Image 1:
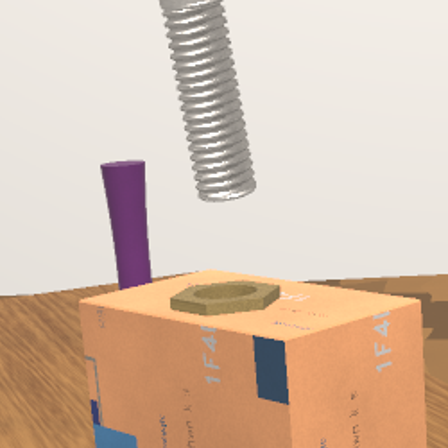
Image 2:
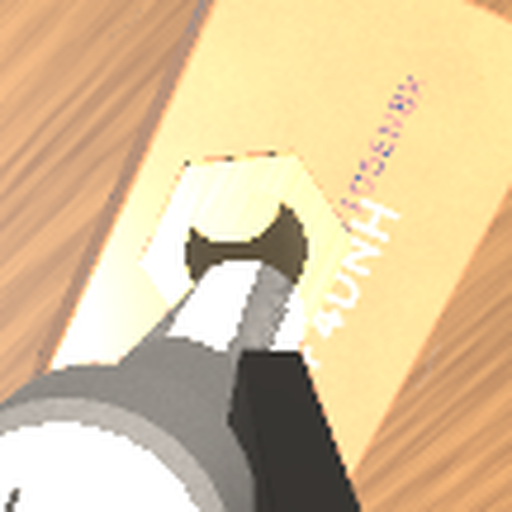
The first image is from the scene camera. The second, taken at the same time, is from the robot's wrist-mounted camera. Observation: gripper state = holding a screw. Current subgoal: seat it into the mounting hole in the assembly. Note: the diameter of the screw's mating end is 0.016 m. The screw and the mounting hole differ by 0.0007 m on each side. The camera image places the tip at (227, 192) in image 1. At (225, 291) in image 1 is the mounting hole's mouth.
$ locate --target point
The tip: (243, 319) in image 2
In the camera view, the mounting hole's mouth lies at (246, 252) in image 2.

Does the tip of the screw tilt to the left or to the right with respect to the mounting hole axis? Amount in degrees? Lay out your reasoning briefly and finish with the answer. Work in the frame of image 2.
Tip at (243, 319)
50 mm back along its center line: (174, 415)
If it were straight, that would be at (264, 430)
The difference has a component of 90.4 px to the left
At about 10.06 px/mm, that's 90.4 / 10.06 = 9.0 mm
Its back end leans asin(9.0 / 50) = 10° that way, so its tip points to the right
Answer: right, 10 degrees
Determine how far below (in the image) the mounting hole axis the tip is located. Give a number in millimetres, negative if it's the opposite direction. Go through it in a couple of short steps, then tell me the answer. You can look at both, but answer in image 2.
Tip at (243, 319), mounting hole at (246, 252)
Gap along the axis ≈ 26.5 mm
Pushed straight in, it lands at (235, 278)
Its miss has a component of 26.5 px toward the bottom of the picture
Scale that way ≈ 7.05 px/mm
Offset = 26.5 / 7.05 = 3.8 mm
Answer: 3.8
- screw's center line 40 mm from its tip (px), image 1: (198, 35)
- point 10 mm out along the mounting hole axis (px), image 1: (222, 254)
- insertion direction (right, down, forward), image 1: [0.07, 0.95, 0.31]
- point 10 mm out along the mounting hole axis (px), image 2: (249, 266)
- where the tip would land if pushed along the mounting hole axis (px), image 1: (235, 293)
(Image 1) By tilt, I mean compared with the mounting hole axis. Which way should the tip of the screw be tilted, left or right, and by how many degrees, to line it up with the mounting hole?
Left, 6 degrees
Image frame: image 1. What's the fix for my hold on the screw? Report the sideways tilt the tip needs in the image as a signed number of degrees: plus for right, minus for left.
-6°
